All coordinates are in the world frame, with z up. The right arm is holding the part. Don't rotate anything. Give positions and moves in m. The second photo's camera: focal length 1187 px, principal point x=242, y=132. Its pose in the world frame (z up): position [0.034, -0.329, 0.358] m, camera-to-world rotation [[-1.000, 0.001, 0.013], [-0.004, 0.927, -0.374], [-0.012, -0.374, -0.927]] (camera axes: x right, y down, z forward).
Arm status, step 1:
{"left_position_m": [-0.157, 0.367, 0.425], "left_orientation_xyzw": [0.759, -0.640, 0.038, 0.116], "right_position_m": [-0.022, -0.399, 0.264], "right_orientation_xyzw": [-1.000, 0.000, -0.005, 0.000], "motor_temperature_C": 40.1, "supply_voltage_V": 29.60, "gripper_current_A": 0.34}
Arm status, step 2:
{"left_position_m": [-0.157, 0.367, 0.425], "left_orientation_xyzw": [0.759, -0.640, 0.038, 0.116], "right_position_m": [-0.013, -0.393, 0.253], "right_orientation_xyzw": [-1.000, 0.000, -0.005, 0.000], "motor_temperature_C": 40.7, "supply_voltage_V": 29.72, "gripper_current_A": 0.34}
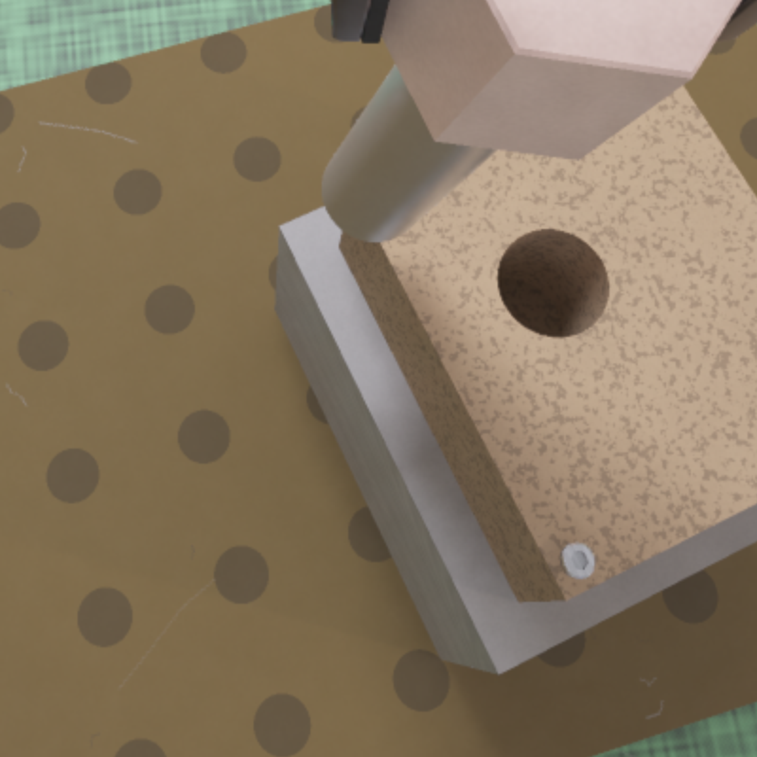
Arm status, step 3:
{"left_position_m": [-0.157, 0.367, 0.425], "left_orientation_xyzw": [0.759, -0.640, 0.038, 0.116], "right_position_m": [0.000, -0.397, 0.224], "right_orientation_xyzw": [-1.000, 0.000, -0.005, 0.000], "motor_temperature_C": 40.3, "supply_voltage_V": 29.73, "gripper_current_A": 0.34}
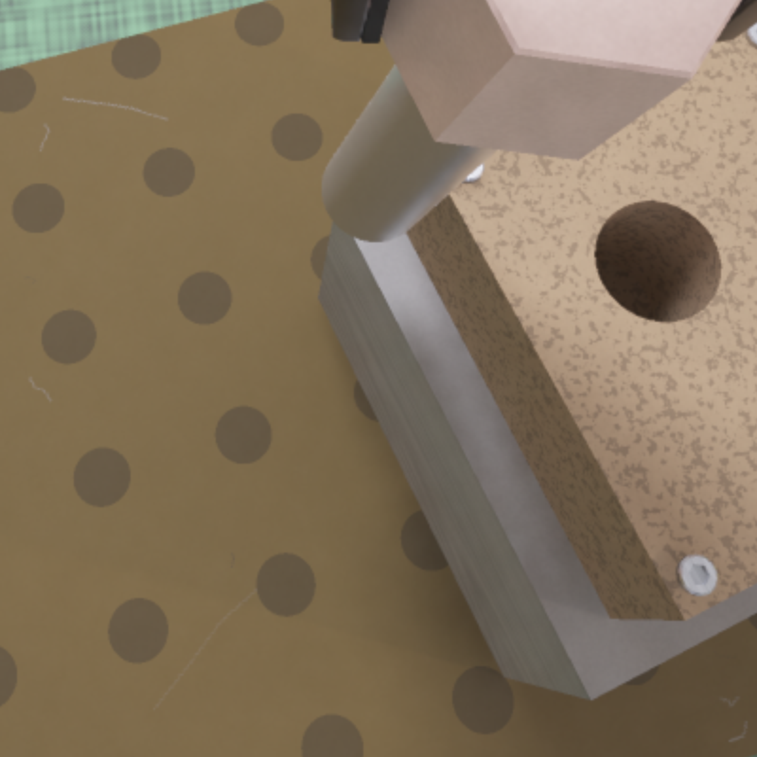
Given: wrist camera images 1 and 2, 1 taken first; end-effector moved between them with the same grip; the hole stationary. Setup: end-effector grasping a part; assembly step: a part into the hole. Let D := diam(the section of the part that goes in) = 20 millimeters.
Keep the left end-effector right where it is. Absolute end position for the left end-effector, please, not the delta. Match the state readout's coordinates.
[-0.157, 0.367, 0.425]
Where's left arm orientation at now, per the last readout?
[0.759, -0.640, 0.038, 0.116]
